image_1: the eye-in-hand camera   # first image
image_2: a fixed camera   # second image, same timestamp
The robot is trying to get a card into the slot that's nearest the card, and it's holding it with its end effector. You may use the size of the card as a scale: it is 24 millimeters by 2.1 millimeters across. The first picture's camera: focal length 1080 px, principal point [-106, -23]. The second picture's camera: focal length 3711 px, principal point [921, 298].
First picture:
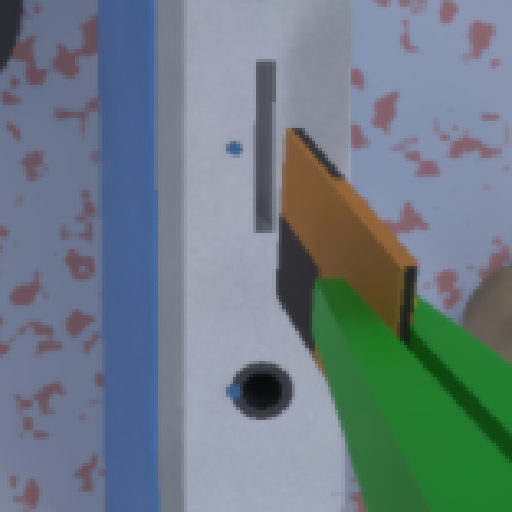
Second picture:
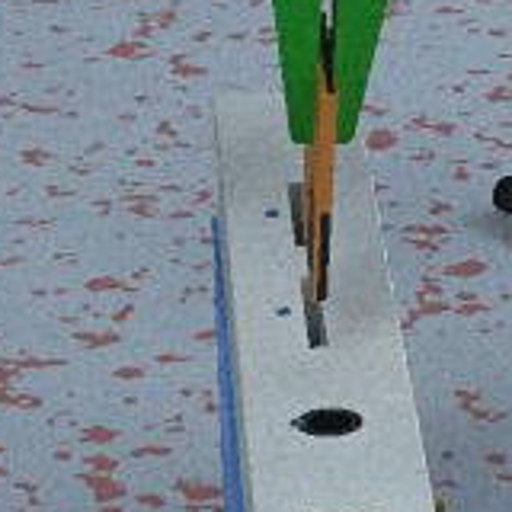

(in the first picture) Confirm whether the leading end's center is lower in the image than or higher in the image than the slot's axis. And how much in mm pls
5.2 mm lower
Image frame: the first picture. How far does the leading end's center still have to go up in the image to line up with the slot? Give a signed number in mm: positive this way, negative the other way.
5.2
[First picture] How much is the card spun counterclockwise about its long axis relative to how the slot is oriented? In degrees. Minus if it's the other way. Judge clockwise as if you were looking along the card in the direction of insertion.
0
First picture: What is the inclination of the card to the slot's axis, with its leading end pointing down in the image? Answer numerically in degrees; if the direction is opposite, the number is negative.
-8
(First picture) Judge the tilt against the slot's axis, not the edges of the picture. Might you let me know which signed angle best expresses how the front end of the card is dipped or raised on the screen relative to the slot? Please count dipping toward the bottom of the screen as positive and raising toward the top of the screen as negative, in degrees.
-8°
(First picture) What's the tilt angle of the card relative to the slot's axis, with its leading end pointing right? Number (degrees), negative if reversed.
-4
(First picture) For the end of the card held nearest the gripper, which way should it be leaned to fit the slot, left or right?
left
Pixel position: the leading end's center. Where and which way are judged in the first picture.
[287, 212]
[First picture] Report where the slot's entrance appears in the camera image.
[264, 147]
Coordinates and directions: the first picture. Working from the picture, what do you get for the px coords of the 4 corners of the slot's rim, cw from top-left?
[255, 61], [275, 61], [273, 232], [254, 232]
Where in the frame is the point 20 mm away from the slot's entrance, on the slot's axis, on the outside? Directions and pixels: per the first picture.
[309, 199]
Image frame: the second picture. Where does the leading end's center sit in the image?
[314, 255]
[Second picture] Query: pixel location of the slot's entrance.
[313, 311]
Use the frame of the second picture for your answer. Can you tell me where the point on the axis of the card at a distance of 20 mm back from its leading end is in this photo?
[320, 129]
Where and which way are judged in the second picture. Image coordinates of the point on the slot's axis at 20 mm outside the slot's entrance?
[309, 180]
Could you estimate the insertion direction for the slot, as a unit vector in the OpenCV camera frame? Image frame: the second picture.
[-0.04, 0.91, 0.40]
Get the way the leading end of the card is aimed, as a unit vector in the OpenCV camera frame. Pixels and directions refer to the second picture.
[-0.13, 0.85, 0.51]
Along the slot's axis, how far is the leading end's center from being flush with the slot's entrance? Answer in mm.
10.8 mm
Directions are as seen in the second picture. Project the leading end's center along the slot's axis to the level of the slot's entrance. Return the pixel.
[316, 326]
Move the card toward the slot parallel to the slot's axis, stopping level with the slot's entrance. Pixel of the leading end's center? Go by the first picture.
[264, 183]
